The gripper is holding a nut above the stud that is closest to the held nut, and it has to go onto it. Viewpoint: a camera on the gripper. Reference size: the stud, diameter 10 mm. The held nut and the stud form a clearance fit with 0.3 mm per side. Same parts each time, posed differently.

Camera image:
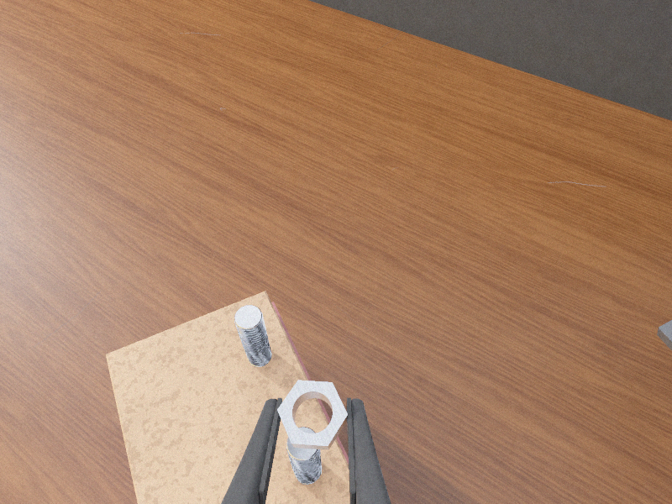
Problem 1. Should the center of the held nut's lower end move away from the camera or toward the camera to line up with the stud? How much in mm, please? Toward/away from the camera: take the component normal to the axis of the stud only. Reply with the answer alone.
toward, 2 mm
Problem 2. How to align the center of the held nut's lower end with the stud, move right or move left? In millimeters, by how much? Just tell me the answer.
left, 4 mm
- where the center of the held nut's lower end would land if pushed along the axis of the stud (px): [315, 432]

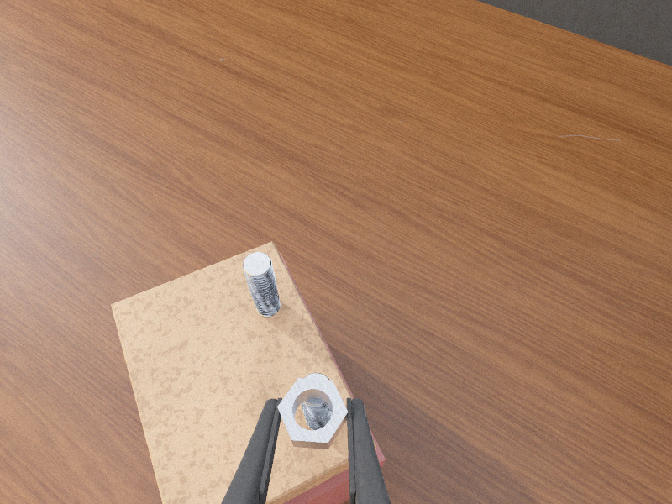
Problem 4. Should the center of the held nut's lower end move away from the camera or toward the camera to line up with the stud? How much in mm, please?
away, 8 mm
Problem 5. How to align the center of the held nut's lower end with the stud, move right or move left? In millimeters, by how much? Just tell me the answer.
right, 2 mm
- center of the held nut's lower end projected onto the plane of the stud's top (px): [314, 418]

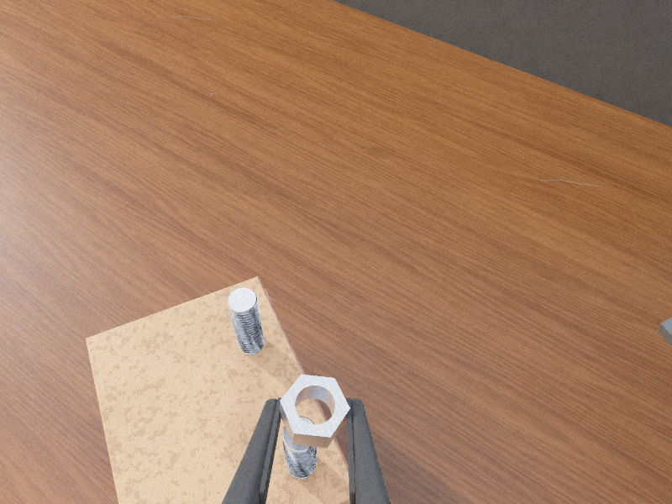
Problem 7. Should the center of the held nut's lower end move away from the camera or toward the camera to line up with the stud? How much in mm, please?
toward, 4 mm
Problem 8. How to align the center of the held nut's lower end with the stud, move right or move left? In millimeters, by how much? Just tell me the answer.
left, 4 mm
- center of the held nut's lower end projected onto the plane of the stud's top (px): [312, 419]

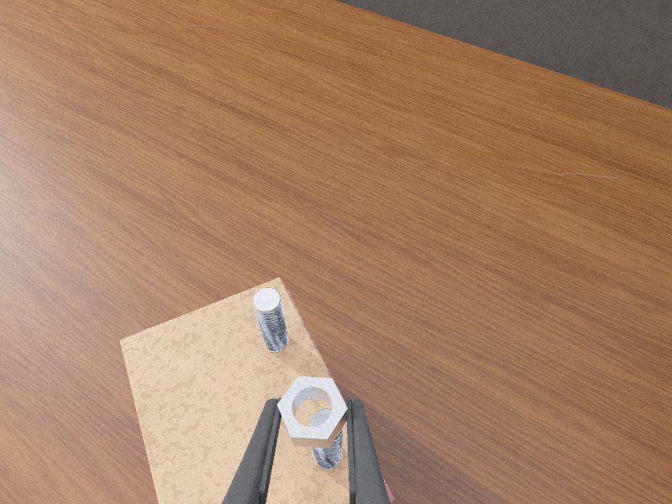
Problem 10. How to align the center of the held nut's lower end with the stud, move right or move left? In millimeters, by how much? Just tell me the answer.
right, 3 mm
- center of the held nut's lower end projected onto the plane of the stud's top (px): [315, 425]

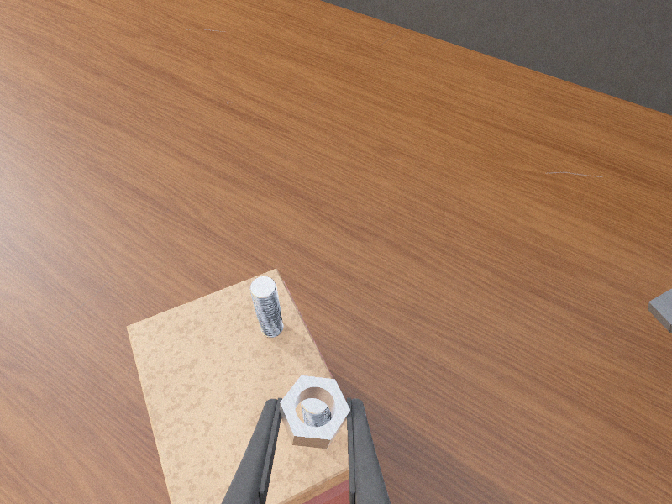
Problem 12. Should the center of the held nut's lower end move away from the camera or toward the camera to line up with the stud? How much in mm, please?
away, 11 mm
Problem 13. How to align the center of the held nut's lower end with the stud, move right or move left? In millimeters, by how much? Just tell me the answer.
right, 2 mm
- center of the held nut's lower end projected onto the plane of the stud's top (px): [314, 435]

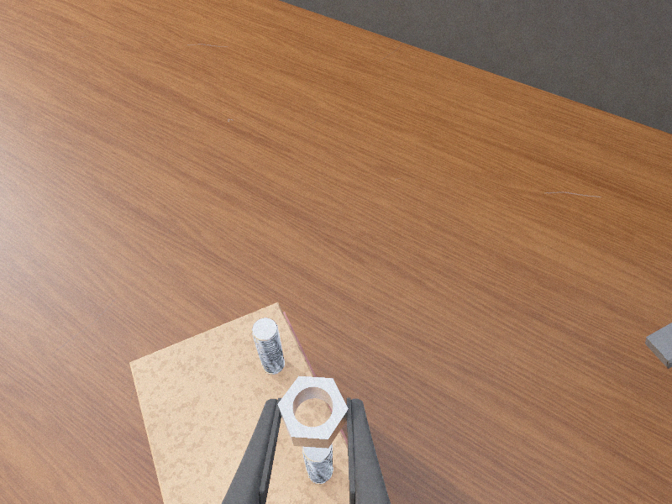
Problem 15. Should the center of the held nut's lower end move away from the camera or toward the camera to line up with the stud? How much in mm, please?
0 mm
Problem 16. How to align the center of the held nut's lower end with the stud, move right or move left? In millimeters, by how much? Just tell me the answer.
0 mm
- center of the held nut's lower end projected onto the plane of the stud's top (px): [317, 446]
